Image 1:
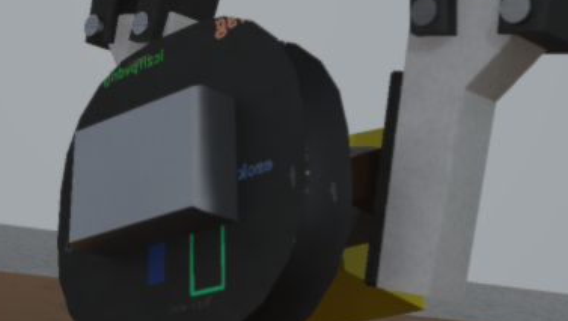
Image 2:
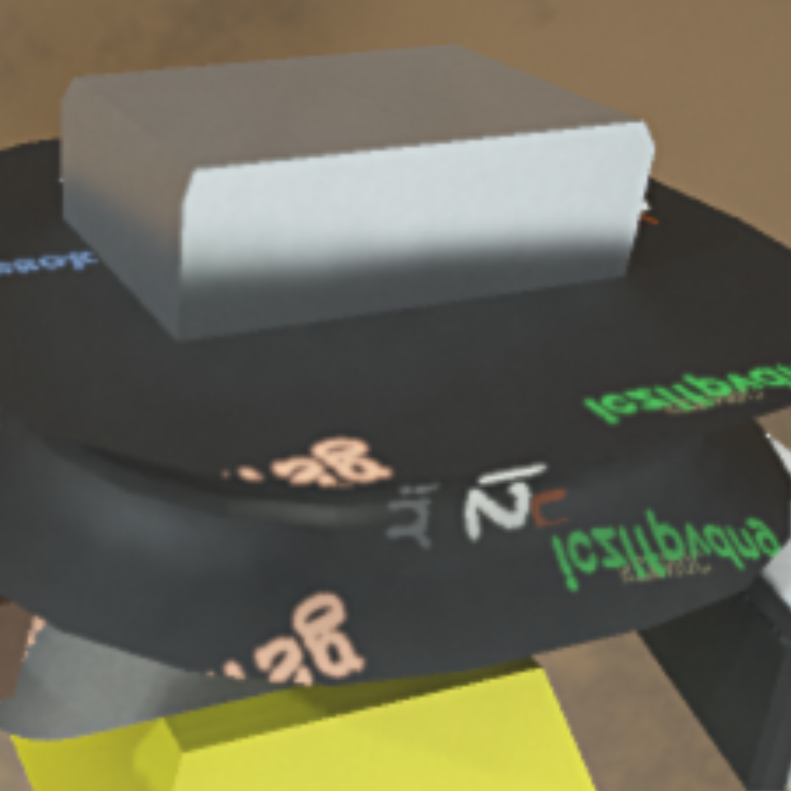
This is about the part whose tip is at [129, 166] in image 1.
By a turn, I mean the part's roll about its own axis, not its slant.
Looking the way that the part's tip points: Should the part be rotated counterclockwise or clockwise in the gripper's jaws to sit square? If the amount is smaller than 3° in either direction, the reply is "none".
counterclockwise
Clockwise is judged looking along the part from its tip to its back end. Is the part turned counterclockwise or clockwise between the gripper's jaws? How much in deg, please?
counterclockwise, 18°
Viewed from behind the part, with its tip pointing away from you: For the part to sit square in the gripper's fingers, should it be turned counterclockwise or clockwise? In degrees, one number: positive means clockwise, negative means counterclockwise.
-18
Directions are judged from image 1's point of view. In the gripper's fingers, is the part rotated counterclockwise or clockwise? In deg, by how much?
counterclockwise, 18°
